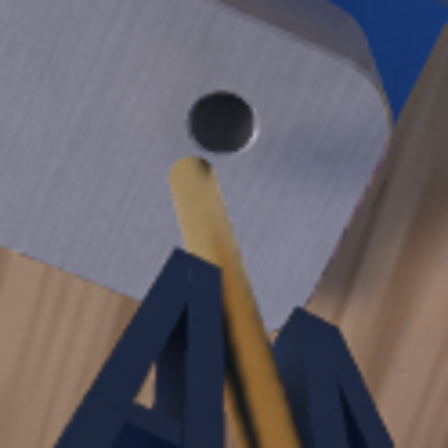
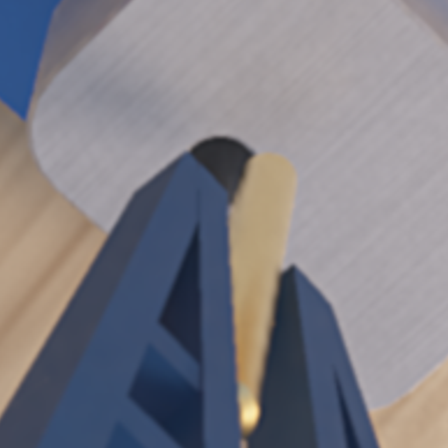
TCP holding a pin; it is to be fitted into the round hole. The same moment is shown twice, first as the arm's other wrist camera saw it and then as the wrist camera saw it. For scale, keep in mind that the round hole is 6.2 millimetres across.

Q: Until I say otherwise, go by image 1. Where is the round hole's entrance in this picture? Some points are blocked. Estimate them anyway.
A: (222, 124)

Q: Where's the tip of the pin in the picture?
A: (190, 175)

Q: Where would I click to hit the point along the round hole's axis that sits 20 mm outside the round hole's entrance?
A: (223, 198)

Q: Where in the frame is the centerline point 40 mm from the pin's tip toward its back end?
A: (260, 415)

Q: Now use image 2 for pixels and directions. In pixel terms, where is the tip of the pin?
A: (269, 178)

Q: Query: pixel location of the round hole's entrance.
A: (219, 173)

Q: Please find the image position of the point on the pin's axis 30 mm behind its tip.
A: (241, 297)

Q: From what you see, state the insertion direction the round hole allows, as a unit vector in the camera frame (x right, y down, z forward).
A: [-0.02, -0.35, 0.94]

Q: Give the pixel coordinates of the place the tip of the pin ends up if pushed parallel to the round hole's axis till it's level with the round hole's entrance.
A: (267, 151)

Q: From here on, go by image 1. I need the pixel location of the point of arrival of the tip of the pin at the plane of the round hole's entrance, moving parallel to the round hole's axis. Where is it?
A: (191, 155)

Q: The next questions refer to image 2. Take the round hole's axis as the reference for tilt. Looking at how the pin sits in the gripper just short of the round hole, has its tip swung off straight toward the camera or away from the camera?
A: Its tip has swung 8° away from the camera.

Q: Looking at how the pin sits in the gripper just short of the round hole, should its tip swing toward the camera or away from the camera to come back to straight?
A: Its tip should swing 8° toward the camera.

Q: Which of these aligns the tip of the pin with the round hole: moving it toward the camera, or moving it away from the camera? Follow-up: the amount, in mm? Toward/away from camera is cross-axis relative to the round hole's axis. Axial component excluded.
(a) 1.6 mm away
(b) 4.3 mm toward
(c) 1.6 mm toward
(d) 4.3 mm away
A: a

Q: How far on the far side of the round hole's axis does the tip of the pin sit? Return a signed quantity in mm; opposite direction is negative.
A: -1.6

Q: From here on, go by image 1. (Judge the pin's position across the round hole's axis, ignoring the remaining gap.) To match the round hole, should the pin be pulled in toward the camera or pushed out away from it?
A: Pulled in

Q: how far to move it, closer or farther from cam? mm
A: closer, 3.1 mm
